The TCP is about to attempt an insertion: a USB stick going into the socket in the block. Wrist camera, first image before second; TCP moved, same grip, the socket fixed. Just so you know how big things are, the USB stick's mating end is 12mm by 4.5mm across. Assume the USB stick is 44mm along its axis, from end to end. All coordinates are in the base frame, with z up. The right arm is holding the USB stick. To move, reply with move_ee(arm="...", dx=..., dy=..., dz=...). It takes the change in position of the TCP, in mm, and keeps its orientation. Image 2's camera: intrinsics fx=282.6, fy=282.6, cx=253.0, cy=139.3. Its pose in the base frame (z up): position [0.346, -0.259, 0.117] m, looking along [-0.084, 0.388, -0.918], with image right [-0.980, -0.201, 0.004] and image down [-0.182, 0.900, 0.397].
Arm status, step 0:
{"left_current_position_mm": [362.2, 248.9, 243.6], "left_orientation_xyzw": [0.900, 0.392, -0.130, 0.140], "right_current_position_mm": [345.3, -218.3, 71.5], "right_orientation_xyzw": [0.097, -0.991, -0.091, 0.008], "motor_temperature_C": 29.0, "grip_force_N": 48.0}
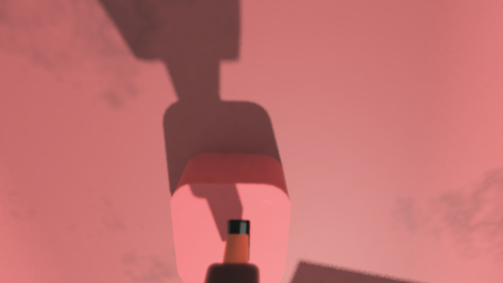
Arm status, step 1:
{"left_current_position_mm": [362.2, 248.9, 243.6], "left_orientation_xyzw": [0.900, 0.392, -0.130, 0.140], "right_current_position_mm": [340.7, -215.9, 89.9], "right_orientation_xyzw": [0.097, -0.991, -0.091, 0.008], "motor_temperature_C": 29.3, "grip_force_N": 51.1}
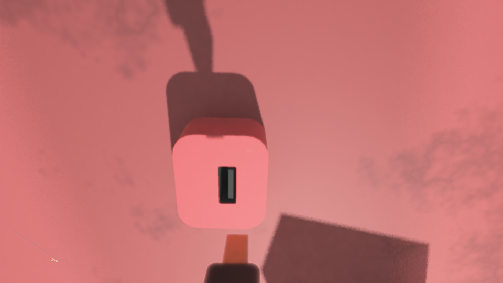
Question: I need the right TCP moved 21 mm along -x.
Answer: move_ee(arm="right", dx=-21.0, dy=0.0, dz=0.0)
